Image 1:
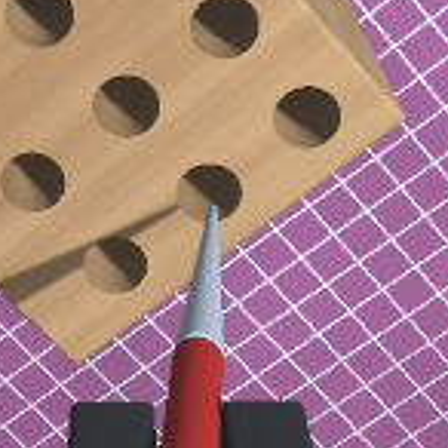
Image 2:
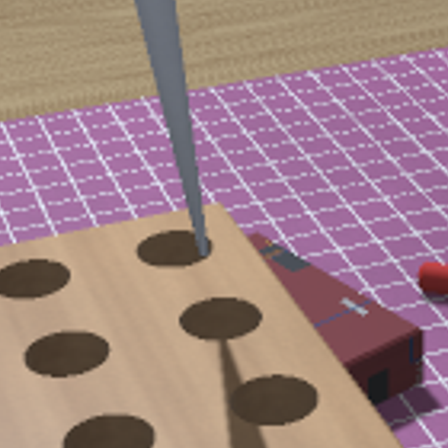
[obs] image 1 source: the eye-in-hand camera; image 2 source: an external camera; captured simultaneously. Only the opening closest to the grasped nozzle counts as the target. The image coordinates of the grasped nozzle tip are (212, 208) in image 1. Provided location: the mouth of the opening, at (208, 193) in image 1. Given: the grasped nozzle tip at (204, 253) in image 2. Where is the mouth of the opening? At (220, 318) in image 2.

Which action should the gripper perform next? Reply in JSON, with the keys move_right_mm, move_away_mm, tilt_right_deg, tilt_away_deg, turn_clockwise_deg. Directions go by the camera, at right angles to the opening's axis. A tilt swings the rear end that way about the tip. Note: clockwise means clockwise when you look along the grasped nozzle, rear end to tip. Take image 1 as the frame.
{"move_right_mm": -0.3, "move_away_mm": 1.8, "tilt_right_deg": 4, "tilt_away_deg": 6, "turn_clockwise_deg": 0}
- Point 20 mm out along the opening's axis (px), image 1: (216, 258)
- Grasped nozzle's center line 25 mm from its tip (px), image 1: (205, 280)
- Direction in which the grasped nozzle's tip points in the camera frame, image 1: [0.12, -0.26, 0.96]
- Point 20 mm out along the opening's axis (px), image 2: (214, 169)
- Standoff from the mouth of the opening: 8.5 mm
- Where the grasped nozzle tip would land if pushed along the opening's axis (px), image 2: (207, 315)
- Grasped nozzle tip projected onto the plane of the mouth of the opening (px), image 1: (209, 182)
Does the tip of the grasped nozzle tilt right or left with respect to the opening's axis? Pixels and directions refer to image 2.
Right
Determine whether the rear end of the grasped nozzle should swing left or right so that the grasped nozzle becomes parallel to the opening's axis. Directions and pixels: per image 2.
Right
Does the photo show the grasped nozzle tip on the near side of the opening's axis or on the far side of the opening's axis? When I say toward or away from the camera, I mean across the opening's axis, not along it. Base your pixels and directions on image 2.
Far side
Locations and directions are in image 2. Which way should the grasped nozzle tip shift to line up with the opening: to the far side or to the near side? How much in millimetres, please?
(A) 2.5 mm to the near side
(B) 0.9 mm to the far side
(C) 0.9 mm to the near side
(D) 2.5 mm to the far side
C
